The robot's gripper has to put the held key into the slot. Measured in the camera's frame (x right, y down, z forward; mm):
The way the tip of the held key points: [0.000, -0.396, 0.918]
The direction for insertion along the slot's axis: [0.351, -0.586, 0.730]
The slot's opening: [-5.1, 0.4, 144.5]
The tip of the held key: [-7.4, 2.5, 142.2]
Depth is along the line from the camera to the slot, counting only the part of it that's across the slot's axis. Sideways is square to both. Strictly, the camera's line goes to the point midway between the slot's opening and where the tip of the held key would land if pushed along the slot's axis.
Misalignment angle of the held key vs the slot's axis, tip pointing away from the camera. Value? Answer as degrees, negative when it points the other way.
+23

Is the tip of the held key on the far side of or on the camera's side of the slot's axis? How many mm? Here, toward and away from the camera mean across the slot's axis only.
1 mm to the far side

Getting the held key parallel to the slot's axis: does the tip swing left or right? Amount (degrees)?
11 degrees right

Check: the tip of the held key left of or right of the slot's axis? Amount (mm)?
1 mm left
